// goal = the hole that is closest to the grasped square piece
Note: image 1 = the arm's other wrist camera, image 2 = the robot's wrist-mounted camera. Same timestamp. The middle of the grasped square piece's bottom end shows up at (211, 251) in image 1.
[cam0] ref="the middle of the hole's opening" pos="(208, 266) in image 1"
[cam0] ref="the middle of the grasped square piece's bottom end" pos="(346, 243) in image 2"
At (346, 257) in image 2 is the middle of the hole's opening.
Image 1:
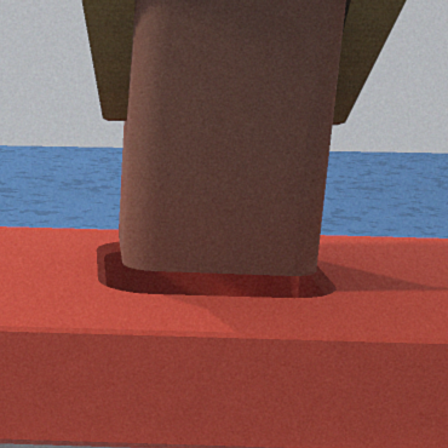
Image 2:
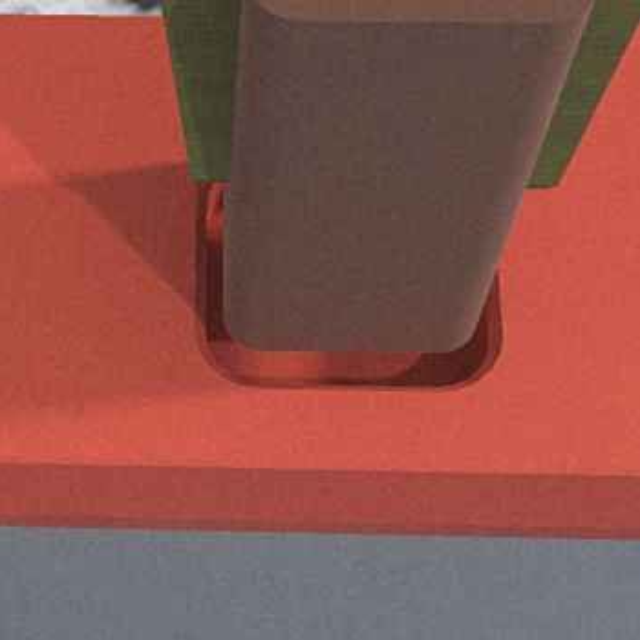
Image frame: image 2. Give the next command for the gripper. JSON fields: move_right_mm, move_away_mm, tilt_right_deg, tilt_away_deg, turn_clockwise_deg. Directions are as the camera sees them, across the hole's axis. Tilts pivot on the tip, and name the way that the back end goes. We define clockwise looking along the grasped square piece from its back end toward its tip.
{"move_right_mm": 0.2, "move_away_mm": -0.1, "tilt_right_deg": 0, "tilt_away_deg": 0, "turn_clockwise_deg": 0}
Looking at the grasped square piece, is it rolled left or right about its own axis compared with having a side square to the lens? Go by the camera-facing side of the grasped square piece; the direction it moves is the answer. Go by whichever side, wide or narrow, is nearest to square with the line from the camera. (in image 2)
right
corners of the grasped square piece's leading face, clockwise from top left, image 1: (117, 229), (286, 235), (322, 276), (123, 270)
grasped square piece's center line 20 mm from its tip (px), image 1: (226, 56)
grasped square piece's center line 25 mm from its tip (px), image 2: (389, 27)
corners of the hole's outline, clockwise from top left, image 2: (208, 140), (477, 144), (494, 382), (205, 377)
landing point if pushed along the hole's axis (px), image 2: (344, 255)
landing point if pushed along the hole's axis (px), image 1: (210, 266)
